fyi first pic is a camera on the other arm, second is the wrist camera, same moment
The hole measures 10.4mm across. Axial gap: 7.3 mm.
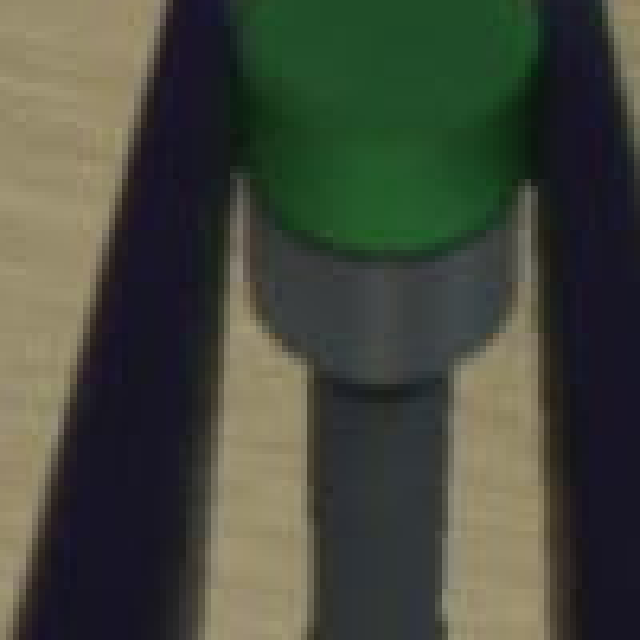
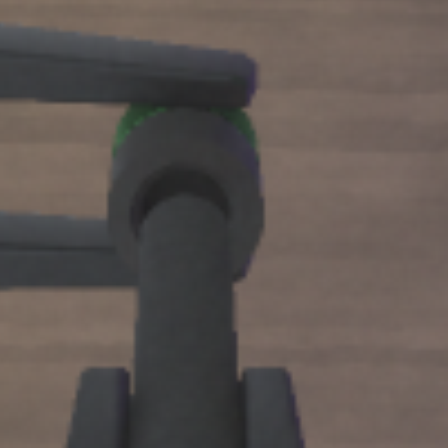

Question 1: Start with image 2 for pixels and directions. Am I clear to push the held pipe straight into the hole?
Yes. It's lined up and straight, so slide it straight in.
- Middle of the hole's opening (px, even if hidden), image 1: (382, 274)
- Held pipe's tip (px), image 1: (381, 342)
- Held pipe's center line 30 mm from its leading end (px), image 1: (376, 589)
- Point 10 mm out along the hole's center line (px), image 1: (380, 367)
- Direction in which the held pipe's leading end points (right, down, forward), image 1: [0.02, -0.68, -0.73]
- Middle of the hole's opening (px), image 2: (185, 216)
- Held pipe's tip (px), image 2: (185, 238)
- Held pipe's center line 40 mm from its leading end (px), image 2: (185, 390)
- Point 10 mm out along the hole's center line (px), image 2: (185, 247)
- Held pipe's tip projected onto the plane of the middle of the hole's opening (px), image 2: (185, 216)
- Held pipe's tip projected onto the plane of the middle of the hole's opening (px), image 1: (382, 273)
